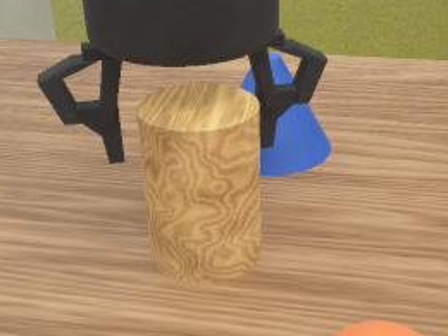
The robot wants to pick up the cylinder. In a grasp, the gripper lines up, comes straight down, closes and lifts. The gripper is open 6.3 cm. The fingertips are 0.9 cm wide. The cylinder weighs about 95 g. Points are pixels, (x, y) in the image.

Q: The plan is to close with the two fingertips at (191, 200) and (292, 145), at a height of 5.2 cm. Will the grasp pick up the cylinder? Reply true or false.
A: false
